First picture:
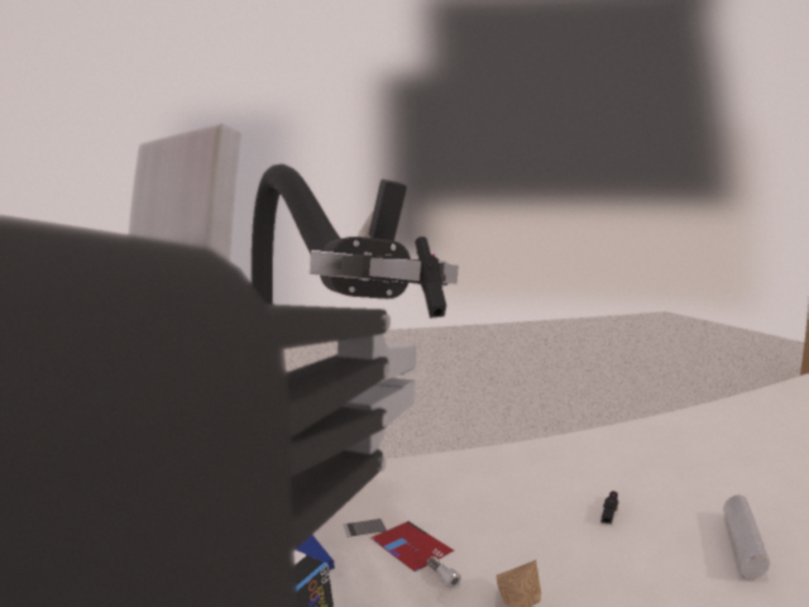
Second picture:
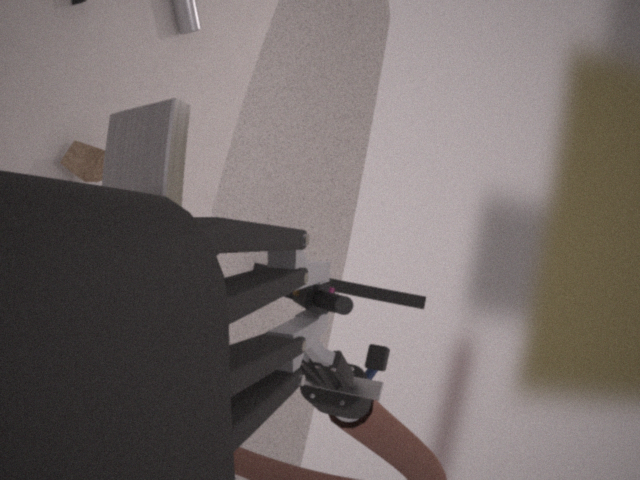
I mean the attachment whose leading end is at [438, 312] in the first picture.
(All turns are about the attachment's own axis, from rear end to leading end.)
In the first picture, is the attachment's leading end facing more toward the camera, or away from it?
toward

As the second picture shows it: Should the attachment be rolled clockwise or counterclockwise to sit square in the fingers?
counterclockwise

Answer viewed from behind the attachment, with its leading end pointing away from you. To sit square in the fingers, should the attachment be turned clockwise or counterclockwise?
counterclockwise

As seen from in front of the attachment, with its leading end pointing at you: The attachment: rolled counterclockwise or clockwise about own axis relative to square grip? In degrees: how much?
counterclockwise, 18 deg

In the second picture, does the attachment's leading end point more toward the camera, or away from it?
away

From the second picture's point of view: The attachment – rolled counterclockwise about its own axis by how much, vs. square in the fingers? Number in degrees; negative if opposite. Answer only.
-18
